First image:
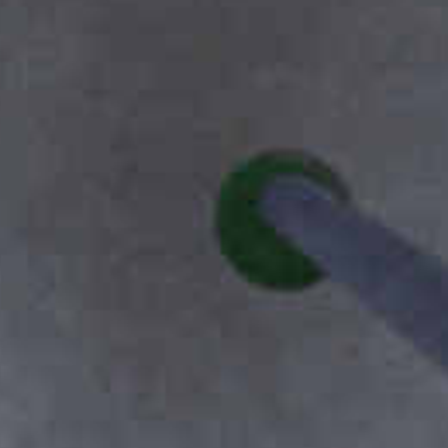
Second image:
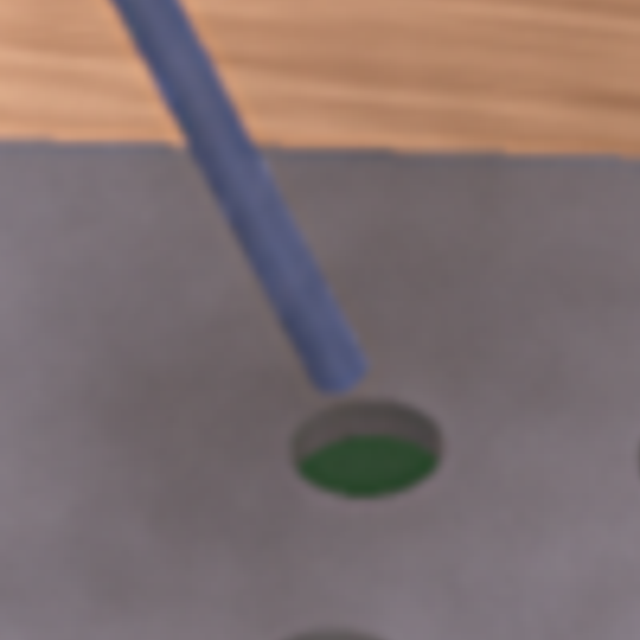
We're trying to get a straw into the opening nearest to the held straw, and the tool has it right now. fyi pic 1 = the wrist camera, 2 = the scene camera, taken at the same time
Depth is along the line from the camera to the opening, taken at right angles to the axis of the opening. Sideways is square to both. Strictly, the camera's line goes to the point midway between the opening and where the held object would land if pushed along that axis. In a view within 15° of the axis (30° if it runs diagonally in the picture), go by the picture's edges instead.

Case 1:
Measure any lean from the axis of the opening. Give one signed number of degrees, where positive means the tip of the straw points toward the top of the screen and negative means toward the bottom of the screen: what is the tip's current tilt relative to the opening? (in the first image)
9
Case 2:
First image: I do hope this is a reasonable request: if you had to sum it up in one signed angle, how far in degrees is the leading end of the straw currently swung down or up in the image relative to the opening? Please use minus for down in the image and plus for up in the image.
+9°
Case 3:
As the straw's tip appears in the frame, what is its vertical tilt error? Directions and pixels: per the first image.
Tip tilted up
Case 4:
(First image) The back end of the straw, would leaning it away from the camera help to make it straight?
Yes
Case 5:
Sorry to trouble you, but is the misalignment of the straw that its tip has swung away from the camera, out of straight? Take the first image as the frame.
Yes
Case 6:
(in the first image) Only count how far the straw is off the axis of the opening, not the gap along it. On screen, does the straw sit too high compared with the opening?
Yes
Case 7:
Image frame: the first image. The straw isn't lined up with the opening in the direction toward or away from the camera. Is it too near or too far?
Too near
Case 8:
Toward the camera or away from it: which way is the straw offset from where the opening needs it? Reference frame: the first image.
Toward
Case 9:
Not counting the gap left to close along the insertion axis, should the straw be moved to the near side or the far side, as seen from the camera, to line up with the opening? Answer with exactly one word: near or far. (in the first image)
far
